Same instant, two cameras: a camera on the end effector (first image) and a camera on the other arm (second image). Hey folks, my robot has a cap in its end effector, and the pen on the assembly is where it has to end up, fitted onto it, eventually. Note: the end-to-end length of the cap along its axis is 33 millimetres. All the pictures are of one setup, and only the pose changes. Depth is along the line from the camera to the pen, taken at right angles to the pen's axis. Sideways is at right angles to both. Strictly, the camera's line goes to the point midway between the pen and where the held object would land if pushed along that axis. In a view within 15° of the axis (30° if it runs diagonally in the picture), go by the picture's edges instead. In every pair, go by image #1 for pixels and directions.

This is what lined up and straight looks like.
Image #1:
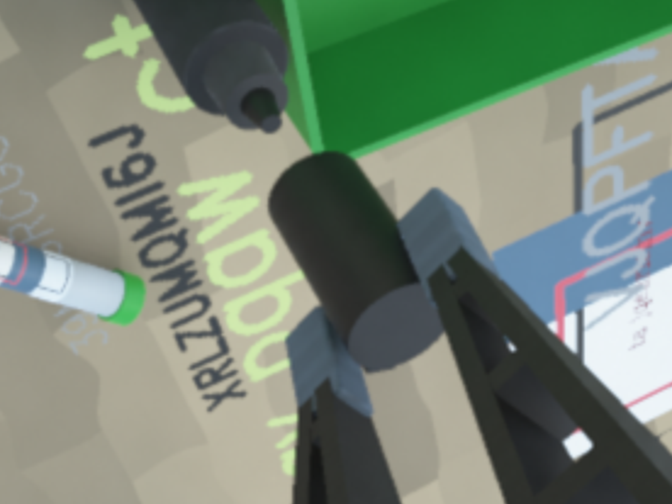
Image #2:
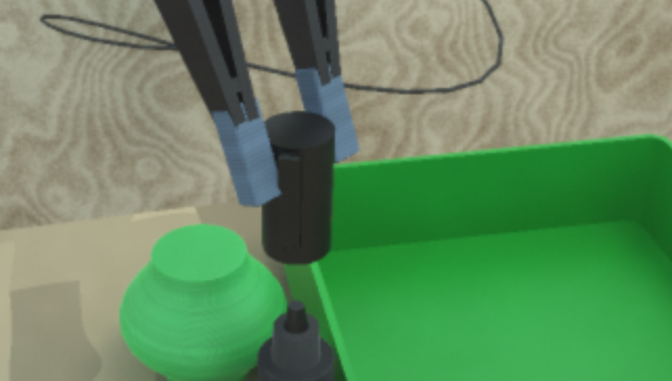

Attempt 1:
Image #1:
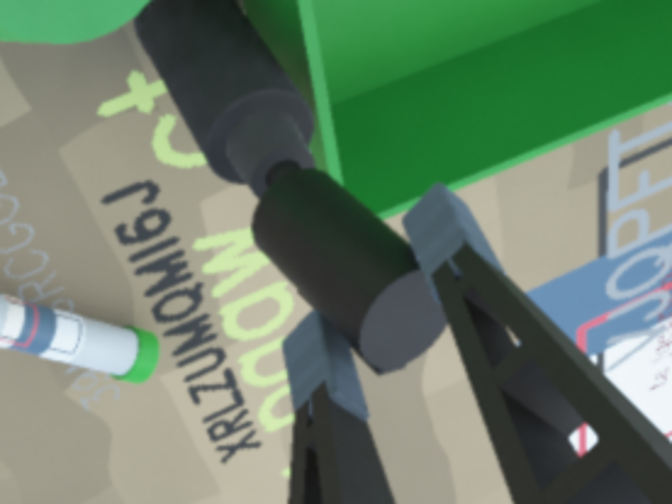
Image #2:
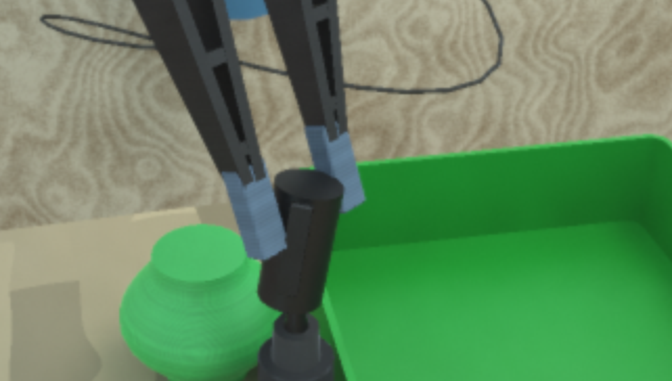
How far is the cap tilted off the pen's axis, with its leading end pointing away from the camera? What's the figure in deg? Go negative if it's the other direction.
3

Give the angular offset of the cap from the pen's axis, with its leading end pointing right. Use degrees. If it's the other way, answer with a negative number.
-11
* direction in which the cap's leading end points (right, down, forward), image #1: [-0.52, -0.48, 0.71]

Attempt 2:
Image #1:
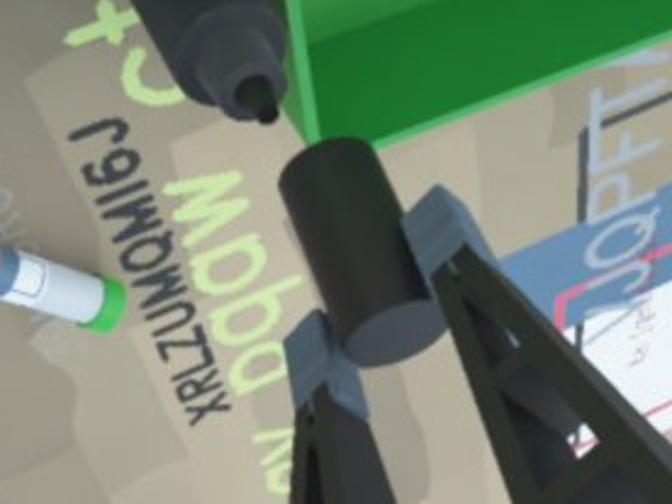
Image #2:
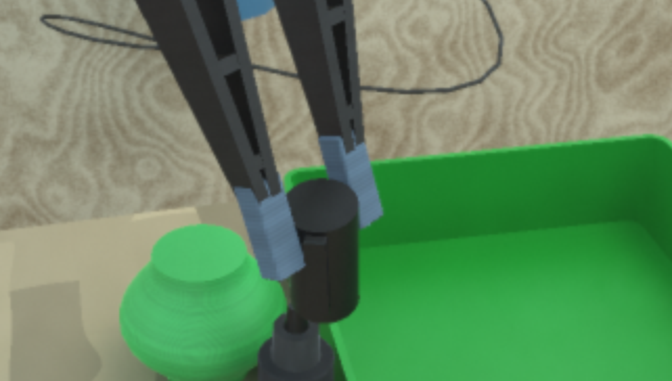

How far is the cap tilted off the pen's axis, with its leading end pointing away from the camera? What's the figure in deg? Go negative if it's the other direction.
-8

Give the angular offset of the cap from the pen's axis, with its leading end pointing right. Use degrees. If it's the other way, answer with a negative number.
8
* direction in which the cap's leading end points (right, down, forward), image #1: [-0.32, -0.76, 0.56]

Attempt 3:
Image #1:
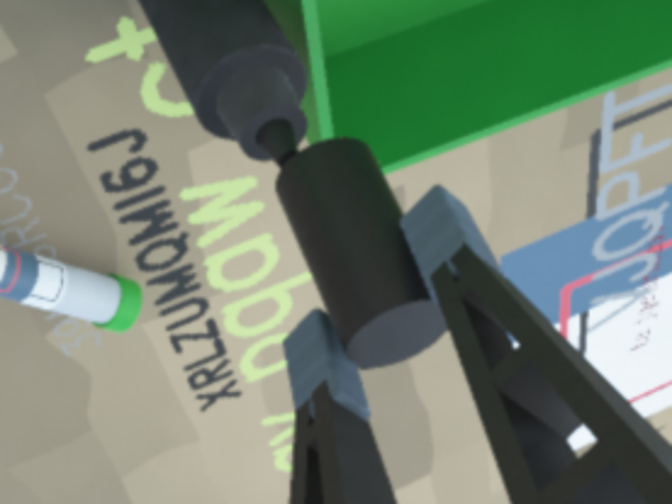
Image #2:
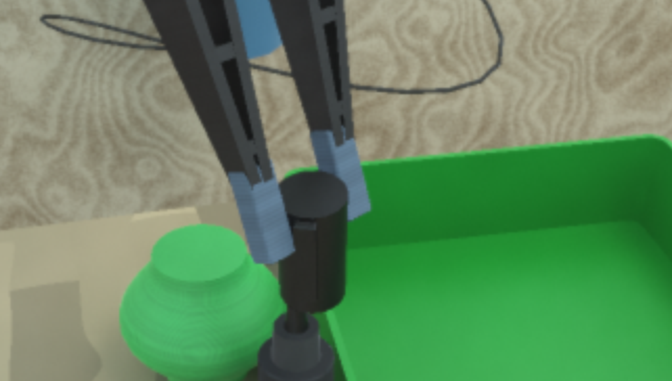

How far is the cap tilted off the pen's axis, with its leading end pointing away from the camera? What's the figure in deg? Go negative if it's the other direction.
-6

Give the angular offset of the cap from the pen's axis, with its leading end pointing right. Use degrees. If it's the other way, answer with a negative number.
4
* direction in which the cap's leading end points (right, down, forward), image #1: [-0.34, -0.76, 0.55]

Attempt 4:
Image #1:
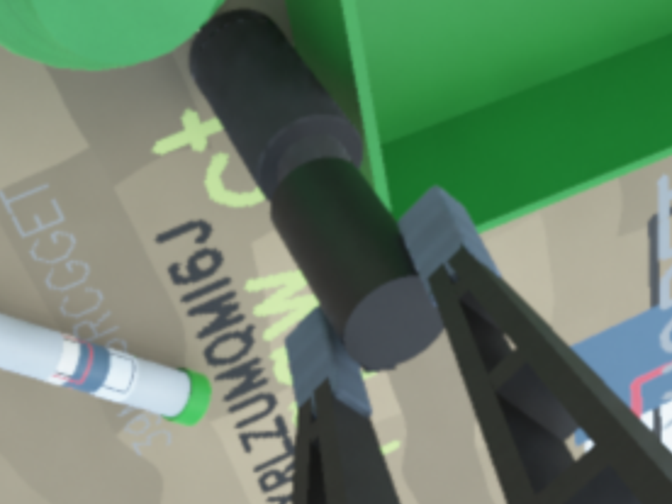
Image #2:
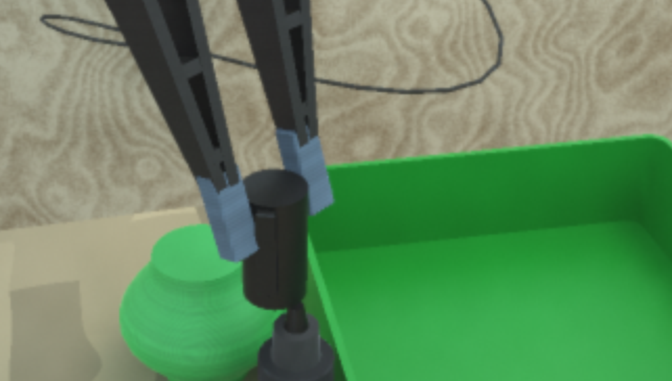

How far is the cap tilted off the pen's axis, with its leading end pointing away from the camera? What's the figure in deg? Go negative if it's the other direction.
0

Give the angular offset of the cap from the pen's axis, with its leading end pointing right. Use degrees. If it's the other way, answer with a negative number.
0
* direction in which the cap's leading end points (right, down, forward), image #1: [-0.36, -0.56, 0.74]
